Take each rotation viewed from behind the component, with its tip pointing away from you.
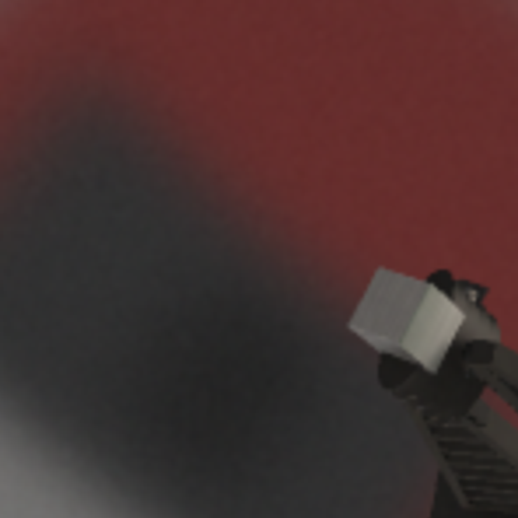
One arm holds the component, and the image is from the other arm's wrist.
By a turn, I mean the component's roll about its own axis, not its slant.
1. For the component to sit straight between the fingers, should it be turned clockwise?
Yes
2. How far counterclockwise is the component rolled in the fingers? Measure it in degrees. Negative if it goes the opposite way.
+17
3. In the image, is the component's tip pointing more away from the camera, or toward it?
Toward
